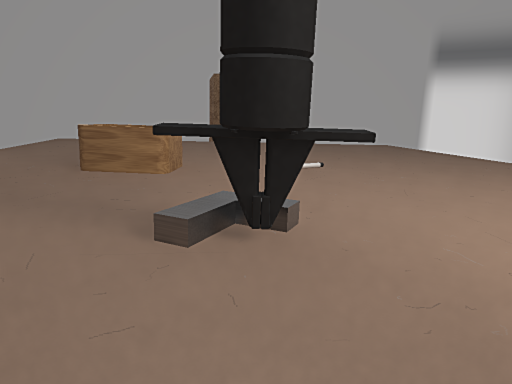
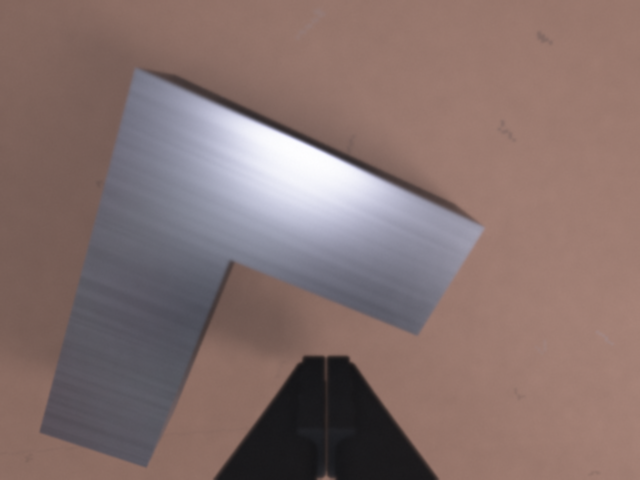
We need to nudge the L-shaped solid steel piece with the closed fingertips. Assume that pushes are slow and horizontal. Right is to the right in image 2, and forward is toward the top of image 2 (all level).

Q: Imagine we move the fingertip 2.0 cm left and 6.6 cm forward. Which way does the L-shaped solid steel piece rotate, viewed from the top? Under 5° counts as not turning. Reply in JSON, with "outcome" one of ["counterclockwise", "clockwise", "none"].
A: {"outcome": "counterclockwise"}

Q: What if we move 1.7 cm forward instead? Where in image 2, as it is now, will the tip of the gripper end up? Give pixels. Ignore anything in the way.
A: (326, 316)
